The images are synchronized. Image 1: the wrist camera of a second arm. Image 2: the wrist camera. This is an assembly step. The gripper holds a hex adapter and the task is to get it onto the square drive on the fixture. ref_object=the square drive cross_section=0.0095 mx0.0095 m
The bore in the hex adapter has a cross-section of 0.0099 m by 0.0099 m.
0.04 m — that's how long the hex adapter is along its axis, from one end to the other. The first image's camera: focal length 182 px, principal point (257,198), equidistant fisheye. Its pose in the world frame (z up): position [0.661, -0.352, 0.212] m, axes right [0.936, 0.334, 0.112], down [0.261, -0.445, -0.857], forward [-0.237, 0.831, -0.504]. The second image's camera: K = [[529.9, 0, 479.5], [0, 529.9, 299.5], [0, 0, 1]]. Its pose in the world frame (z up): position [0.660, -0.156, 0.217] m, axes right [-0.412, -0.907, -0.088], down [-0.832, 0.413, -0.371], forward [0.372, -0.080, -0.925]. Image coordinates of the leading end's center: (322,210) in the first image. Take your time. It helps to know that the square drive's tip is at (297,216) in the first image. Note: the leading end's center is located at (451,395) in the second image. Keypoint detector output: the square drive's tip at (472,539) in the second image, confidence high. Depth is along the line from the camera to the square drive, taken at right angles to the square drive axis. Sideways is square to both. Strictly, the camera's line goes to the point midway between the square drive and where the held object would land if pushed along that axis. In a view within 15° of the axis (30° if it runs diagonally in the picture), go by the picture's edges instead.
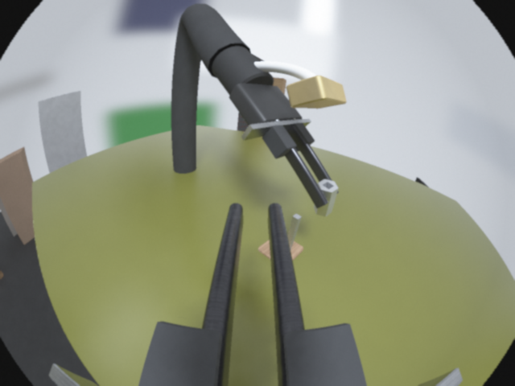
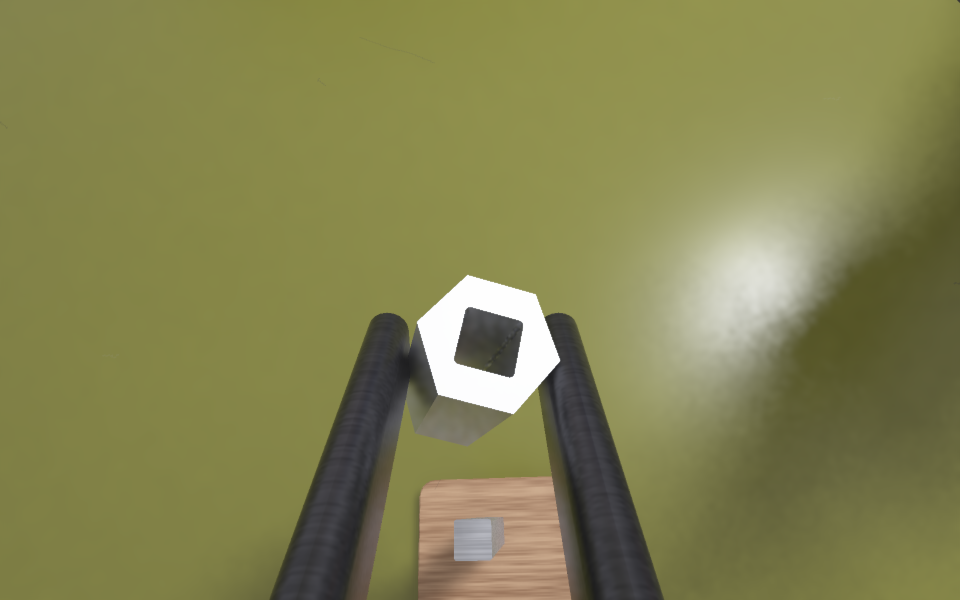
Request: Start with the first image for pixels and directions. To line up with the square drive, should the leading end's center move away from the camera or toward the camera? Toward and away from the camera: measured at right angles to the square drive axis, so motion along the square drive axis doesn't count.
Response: Away
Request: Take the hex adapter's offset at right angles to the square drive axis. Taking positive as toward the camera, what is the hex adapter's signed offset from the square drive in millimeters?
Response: +8.9 mm
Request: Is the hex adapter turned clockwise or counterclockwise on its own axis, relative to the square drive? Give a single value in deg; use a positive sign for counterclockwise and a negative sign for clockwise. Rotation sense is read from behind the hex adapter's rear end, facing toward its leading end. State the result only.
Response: -13.5
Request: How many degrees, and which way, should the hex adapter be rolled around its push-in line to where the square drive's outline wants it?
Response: 13.5° counterclockwise.
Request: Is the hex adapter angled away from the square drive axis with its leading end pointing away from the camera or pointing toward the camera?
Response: Away
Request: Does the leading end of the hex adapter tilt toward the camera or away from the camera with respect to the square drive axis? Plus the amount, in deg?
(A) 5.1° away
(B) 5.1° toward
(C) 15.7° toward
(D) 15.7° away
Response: D
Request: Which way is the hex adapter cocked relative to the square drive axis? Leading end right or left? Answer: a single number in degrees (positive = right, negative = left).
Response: 5.1
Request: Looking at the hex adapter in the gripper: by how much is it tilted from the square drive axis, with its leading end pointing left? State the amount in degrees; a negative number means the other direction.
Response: -5.1
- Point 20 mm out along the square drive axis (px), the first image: (300,204)
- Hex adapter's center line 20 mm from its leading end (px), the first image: (325,198)
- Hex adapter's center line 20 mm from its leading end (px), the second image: (467,372)
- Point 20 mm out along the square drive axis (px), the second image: (463,544)
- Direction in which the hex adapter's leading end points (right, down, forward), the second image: [-0.20, 0.38, 0.91]
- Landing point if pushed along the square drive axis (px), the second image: (465,415)
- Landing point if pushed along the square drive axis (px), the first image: (316,226)
